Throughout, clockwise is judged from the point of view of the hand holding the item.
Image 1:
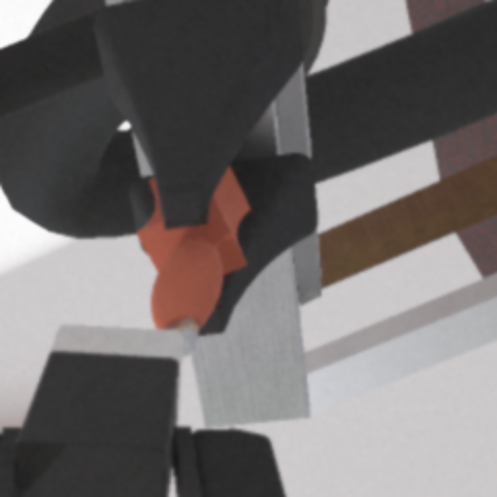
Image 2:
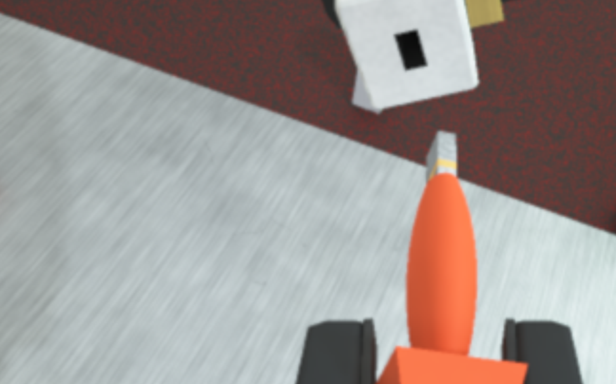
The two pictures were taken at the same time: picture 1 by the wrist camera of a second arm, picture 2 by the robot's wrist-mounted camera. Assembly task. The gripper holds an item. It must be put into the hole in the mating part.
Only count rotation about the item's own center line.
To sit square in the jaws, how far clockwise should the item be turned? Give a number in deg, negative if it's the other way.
-17.0

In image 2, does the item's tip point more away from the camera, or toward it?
away
